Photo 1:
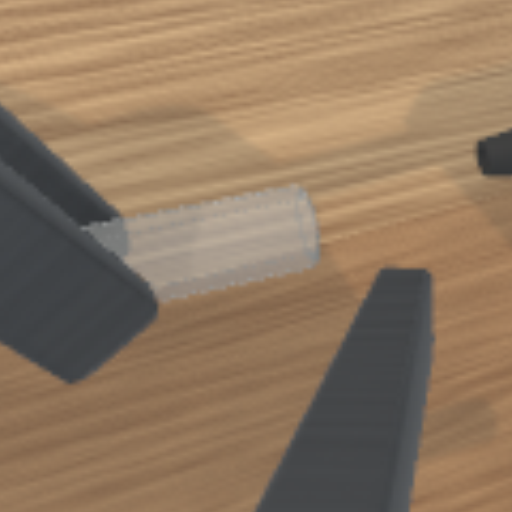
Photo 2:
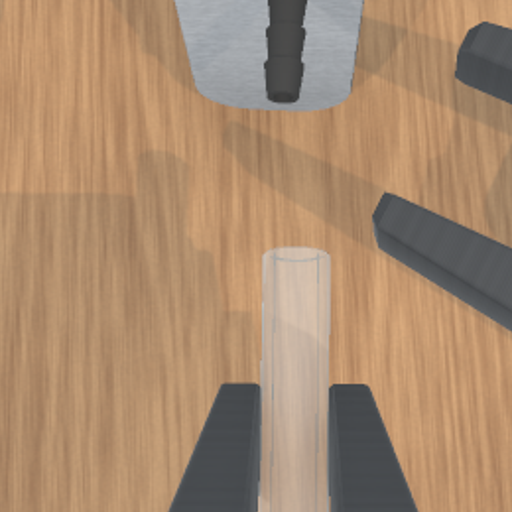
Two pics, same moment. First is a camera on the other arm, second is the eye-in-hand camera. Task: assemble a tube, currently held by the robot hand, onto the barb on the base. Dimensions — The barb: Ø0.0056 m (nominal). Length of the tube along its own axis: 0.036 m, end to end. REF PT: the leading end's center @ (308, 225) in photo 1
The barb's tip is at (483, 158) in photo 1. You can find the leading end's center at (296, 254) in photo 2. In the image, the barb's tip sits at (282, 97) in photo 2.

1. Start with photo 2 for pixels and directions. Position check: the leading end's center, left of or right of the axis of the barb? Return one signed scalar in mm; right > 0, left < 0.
3
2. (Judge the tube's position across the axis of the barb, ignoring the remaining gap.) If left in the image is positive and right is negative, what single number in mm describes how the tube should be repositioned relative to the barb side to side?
+3 mm
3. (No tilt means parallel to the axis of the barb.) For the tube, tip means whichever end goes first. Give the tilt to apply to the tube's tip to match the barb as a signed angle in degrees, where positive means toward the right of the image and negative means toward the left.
+2°
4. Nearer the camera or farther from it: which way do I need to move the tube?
Nearer the camera.
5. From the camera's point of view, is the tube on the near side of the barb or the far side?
The far side.
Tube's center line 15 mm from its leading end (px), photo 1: (166, 255)
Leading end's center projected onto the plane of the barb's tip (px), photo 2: (303, 104)
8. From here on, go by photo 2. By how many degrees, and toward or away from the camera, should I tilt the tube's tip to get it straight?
2 degrees, toward the camera.
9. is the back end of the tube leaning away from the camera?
no
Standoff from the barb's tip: 21 mm
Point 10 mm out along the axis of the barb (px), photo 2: (279, 167)
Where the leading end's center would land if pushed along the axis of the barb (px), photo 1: (492, 186)
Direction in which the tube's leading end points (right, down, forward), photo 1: [0.89, -0.18, 0.42]
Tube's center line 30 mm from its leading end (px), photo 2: (294, 477)
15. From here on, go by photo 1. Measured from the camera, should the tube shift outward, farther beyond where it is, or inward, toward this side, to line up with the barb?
Outward
